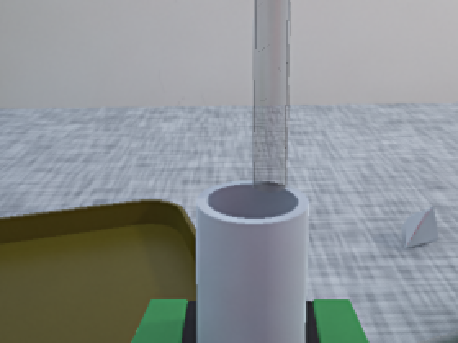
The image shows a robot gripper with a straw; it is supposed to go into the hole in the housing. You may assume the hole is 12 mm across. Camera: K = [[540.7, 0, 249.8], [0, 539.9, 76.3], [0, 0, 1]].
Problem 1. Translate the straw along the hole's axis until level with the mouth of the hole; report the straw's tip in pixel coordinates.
[269, 186]

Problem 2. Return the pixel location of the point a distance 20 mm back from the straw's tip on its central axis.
[271, 42]

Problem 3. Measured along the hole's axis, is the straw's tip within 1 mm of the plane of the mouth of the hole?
Yes

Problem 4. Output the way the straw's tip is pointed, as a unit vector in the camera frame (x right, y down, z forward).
[-0.01, 0.99, 0.15]

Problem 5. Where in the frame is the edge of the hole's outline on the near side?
[251, 218]

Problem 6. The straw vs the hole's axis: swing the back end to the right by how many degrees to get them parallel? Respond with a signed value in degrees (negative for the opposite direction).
0

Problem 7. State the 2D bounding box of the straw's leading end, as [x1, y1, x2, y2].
[251, 179, 287, 192]

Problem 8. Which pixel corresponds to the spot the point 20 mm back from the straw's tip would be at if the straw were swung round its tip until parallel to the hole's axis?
[271, 42]

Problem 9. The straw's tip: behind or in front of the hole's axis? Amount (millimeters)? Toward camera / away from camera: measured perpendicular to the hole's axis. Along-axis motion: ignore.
Behind, 5 mm

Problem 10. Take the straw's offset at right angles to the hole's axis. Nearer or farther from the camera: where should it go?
nearer

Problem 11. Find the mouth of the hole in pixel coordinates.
[252, 199]

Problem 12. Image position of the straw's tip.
[269, 185]

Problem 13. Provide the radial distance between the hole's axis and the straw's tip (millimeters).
5 mm

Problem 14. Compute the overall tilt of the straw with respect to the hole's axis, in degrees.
0°
